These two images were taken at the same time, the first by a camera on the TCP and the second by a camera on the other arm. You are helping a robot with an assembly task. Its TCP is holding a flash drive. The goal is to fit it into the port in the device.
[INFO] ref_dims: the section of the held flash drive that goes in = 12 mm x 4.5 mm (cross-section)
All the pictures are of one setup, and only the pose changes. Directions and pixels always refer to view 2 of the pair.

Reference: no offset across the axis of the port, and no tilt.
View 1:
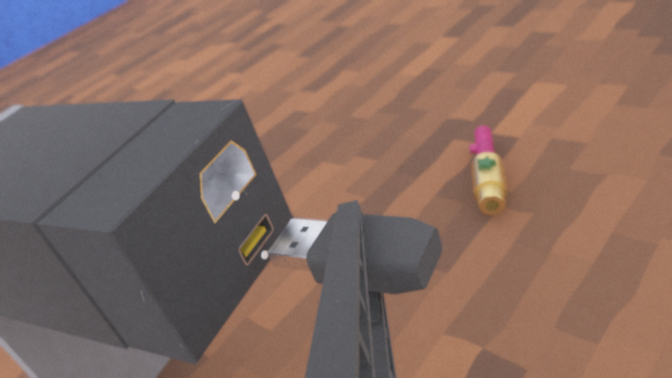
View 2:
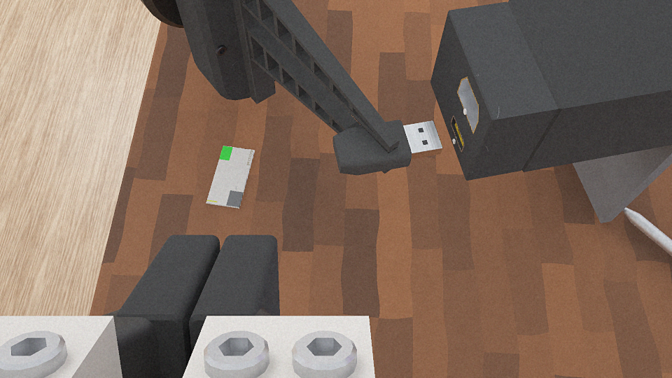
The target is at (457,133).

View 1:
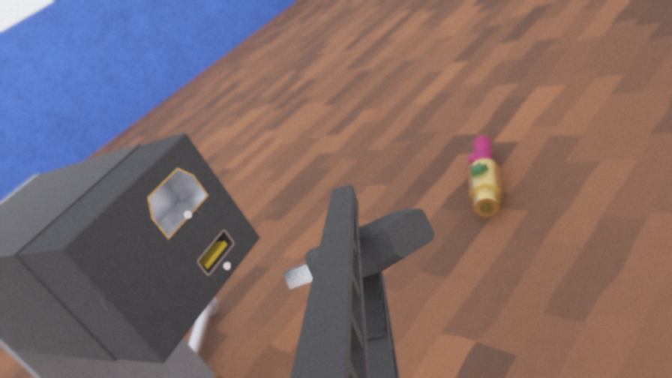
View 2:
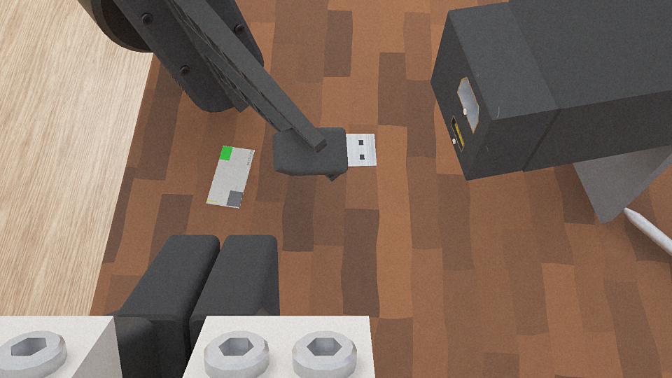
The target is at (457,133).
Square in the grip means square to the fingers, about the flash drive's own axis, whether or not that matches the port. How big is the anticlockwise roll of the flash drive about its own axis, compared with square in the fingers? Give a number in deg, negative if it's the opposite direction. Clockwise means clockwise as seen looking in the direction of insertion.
-23.3
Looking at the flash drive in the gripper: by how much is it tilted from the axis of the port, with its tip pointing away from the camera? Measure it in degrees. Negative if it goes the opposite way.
12.6
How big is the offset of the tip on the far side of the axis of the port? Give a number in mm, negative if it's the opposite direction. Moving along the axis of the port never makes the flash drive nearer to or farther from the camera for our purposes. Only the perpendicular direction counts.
6.9
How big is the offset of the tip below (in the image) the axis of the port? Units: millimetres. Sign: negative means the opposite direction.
0.9
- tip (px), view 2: (373,150)
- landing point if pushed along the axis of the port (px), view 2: (451,137)
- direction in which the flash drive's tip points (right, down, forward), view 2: [0.94, -0.04, 0.33]

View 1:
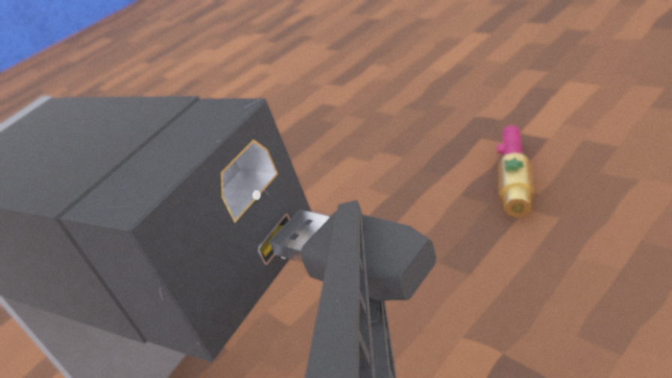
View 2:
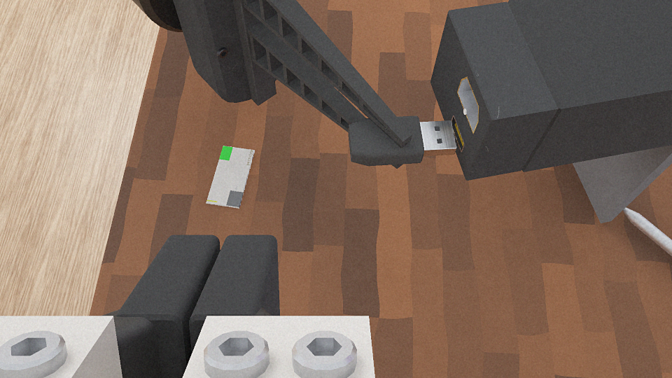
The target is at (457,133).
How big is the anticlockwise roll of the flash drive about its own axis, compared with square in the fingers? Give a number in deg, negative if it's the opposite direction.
0.0
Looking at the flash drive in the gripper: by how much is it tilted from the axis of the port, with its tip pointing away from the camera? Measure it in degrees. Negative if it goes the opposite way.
-4.0
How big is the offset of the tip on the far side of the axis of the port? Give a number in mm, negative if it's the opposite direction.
-1.9
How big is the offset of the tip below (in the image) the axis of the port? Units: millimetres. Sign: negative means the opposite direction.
1.1
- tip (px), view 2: (452,137)
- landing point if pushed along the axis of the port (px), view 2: (459,136)
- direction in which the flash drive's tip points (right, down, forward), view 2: [1.00, -0.06, 0.05]

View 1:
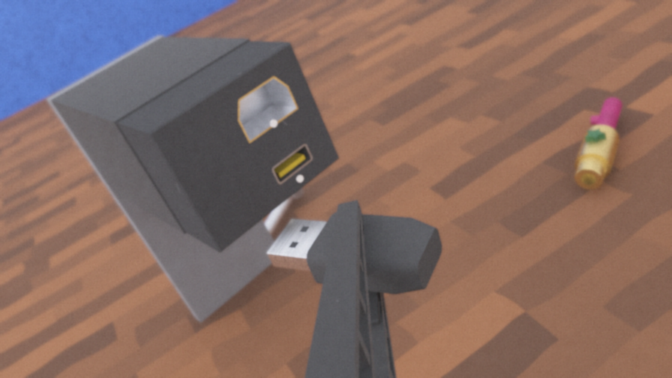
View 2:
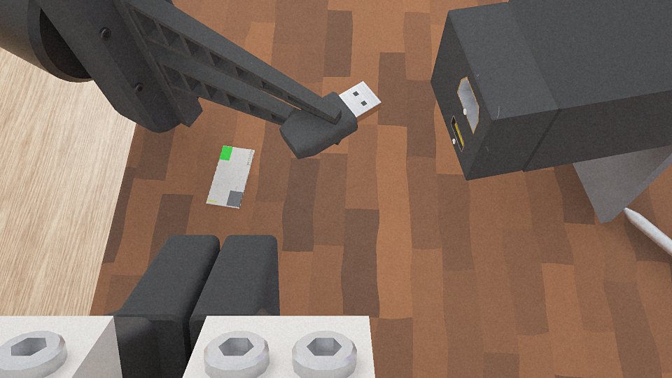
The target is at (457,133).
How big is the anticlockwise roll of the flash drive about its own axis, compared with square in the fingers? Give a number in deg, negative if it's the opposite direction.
0.0
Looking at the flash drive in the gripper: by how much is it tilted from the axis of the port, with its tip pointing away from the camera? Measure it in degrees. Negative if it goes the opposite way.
8.1
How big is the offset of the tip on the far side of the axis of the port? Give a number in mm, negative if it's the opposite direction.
13.9
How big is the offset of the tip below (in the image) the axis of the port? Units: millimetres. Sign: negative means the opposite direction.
-19.3
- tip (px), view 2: (372,94)
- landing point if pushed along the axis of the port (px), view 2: (438,84)
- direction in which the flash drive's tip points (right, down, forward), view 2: [0.83, -0.52, 0.20]
